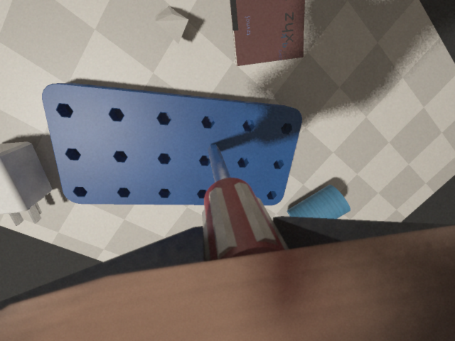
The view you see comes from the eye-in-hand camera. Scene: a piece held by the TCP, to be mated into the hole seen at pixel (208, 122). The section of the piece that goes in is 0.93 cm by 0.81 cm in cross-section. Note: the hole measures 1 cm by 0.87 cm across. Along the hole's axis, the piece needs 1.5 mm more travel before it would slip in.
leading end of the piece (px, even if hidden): (213, 149)
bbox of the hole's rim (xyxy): [201, 116, 214, 128]
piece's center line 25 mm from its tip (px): (216, 160)
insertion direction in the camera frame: [-0.15, -0.40, 0.90]
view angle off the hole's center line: 11°
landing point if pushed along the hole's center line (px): (213, 148)

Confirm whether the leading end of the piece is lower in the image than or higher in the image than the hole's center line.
lower

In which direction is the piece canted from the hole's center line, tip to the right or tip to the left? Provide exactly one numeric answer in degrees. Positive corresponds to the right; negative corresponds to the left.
0

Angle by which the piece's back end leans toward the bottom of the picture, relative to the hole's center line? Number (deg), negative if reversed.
0

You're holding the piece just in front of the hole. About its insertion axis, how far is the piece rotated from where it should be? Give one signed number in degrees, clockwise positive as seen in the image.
-8°

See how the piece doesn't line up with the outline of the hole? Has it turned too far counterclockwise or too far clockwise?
counterclockwise
